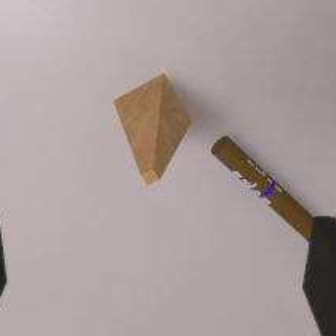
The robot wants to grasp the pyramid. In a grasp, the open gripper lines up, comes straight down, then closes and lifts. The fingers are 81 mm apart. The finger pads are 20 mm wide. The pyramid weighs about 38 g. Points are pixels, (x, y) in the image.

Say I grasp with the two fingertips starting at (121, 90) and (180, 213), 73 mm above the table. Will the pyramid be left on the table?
No.
